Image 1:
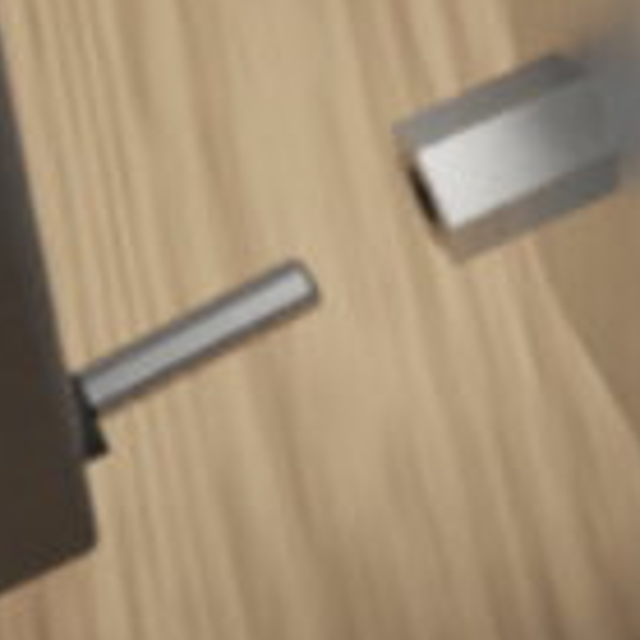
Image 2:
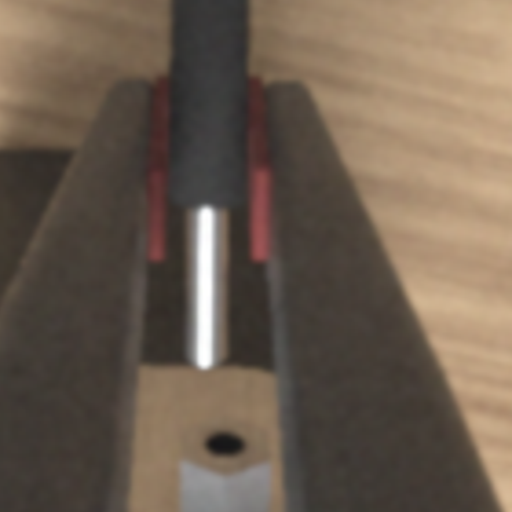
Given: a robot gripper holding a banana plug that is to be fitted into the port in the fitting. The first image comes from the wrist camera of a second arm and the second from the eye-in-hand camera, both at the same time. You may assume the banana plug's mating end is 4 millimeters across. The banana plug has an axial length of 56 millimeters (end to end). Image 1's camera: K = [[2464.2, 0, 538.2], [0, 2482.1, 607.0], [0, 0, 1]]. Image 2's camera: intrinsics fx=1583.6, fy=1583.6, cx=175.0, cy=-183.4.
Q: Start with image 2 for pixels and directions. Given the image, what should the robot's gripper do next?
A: Swing the banana plug's tail end 6 deg closer to the camera, pivoting on its tip. Shift the banana plug 2 mm right. Then slide it straight in.
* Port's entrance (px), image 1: [423, 196]
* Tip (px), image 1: [312, 278]
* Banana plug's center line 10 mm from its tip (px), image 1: [185, 345]
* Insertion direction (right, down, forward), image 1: [0.89, -0.44, 0.16]
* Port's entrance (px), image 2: [225, 445]
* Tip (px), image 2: [205, 361]
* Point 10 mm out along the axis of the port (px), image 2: [225, 360]
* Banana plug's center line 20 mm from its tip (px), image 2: [207, 177]
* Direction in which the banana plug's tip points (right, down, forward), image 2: [-0.01, 0.99, 0.12]
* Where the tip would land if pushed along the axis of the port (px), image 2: [205, 443]
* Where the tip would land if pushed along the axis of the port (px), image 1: [437, 220]

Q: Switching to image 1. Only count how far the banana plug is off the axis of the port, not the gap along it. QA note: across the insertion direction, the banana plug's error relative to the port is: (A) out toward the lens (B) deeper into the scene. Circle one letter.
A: A

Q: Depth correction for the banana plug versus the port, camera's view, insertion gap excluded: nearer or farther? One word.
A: farther
